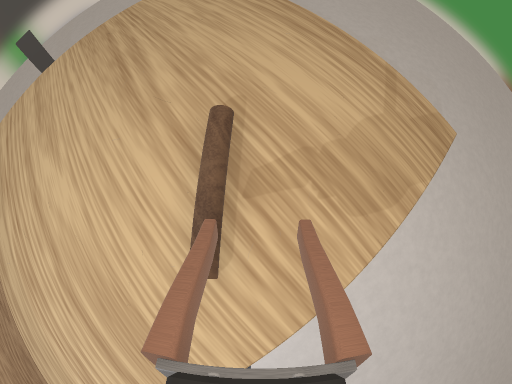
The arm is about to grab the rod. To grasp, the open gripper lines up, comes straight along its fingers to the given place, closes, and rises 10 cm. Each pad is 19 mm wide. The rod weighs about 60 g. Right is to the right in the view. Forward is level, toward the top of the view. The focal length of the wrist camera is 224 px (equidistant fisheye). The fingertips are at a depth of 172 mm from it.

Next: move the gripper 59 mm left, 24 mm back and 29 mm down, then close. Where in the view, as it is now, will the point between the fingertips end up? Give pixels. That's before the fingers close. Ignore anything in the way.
(193, 258)

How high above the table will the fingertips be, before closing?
13 mm

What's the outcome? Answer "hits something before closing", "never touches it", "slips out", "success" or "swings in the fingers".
success

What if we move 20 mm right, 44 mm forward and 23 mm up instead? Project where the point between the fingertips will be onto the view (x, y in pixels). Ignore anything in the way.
(284, 165)
